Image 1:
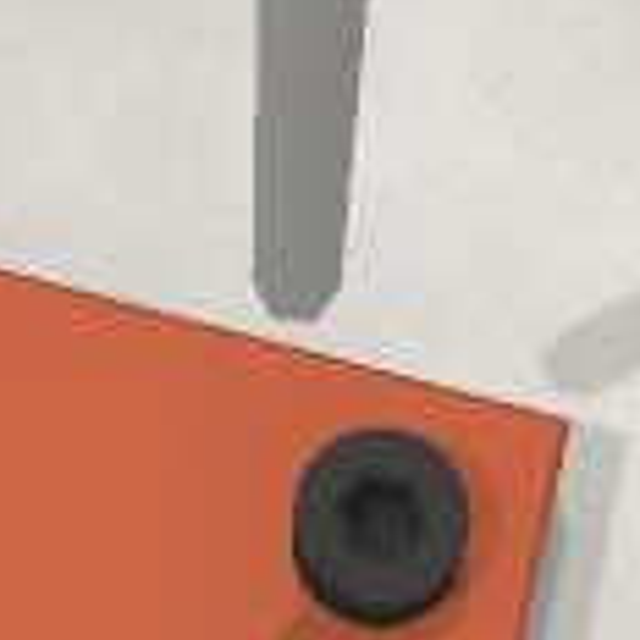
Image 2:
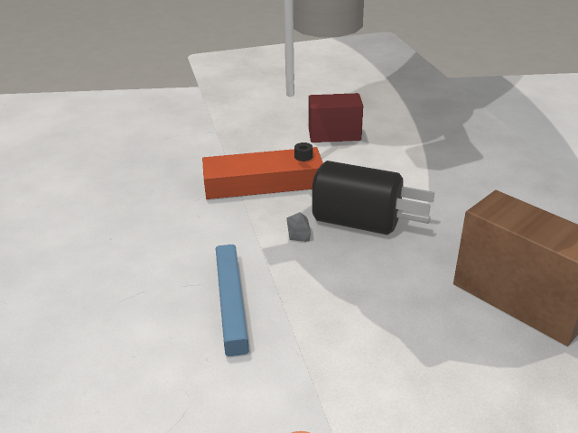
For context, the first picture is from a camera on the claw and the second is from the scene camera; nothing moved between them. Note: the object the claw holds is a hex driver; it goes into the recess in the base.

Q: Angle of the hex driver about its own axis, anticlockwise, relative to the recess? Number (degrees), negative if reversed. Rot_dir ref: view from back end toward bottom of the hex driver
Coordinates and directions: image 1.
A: +8
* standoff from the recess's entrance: 0.034 m
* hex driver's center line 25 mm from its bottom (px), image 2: (289, 55)

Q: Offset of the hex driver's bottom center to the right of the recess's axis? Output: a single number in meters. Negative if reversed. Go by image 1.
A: -0.006

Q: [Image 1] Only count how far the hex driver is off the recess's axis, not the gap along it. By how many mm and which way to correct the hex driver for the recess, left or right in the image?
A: 6 mm right
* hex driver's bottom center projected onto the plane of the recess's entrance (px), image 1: (287, 438)
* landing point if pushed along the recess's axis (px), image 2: (291, 145)
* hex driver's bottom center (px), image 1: (296, 284)
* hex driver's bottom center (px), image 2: (290, 95)
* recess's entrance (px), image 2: (303, 146)
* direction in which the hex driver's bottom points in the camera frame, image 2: [0.02, 0.82, 0.58]
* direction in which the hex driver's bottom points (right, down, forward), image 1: [0.02, 0.48, 0.88]
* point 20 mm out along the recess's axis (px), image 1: (394, 436)
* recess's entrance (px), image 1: (381, 514)
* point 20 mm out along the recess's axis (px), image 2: (303, 118)

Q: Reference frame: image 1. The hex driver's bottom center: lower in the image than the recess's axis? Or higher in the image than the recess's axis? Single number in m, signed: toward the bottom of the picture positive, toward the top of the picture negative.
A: -0.005

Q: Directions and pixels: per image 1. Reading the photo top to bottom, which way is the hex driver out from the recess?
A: Toward the top
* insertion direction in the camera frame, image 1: [0.02, 0.48, 0.88]
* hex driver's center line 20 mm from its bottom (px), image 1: (302, 170)

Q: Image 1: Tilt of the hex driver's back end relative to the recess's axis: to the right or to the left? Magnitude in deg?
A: 0°
